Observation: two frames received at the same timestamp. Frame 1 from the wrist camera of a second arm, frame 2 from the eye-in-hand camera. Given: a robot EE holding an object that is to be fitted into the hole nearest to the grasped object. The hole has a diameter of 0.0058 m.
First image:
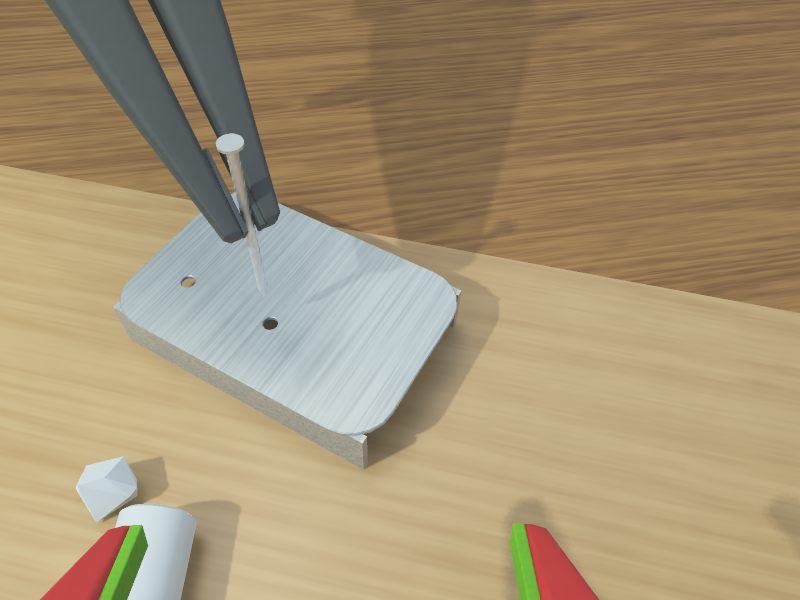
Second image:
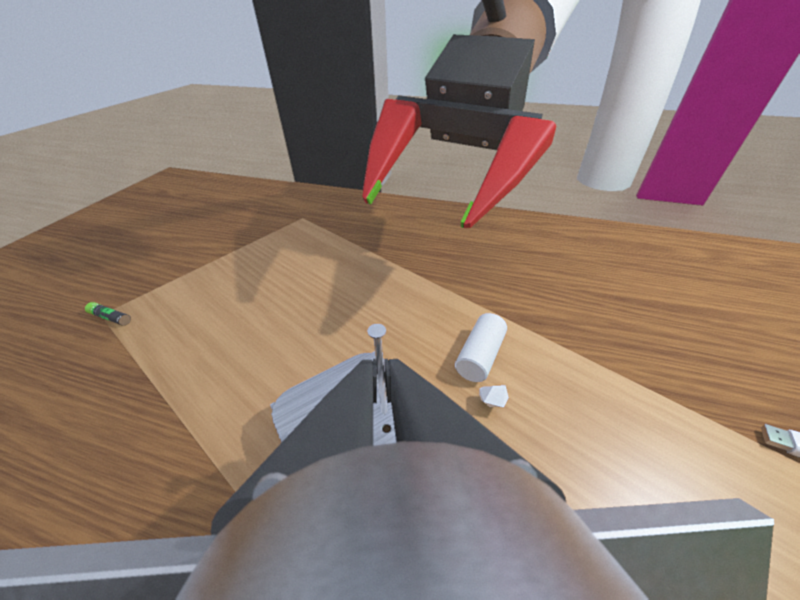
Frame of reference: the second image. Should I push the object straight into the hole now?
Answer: Yes. It's lined up and straight, so slide it straight in.
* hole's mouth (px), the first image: [270, 323]
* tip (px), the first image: [265, 297]
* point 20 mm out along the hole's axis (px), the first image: [263, 291]
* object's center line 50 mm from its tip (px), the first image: [242, 196]
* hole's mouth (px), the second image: [386, 428]
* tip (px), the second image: [384, 415]
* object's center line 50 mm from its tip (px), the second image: [379, 360]
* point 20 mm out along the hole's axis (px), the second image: [384, 411]
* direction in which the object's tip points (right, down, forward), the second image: [0.01, 0.74, 0.67]
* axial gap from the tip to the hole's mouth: 15.9 mm
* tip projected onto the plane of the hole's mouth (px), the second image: [385, 428]
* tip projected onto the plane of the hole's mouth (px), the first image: [271, 322]
